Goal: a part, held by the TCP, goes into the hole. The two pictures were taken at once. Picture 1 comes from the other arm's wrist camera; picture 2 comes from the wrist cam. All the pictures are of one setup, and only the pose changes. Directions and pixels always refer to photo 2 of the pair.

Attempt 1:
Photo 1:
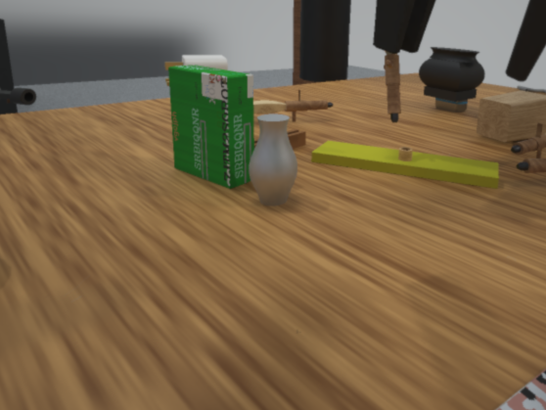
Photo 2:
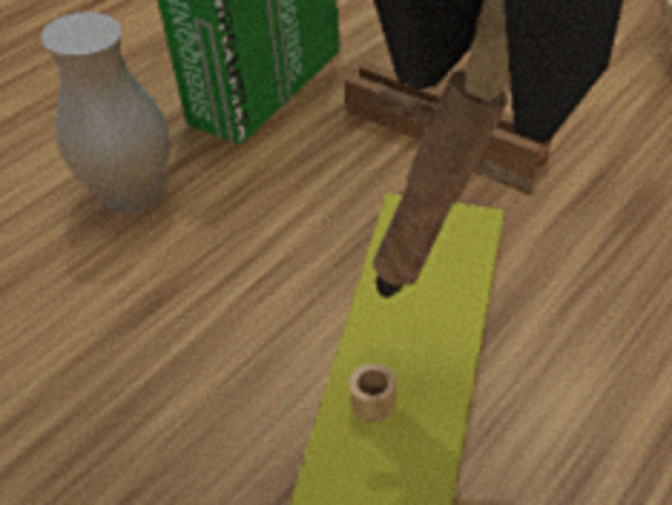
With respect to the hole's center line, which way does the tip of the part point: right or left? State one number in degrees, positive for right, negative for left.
-20

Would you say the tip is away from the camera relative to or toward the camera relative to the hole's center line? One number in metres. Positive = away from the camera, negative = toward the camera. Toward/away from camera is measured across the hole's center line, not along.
+0.0075

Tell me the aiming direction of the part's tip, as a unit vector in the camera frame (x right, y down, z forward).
[-0.40, 0.68, 0.61]

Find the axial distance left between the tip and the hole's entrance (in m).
0.0151 m

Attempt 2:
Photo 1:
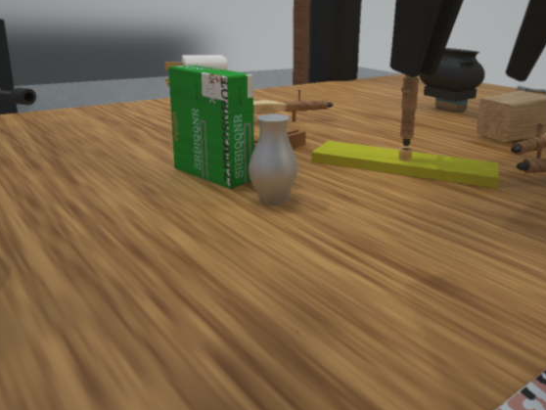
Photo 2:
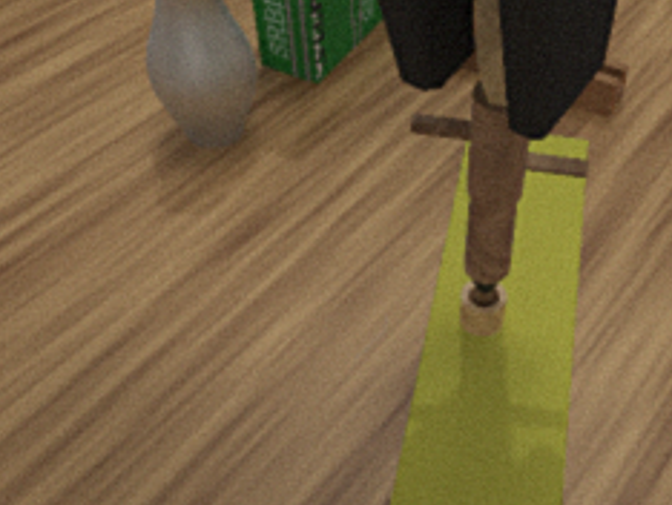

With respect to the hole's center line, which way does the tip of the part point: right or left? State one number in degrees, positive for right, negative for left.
0

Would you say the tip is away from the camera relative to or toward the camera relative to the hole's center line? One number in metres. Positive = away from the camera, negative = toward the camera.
0.0000

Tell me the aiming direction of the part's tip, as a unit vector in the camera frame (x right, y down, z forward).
[-0.07, 0.64, 0.77]

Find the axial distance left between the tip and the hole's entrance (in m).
0.0020 m
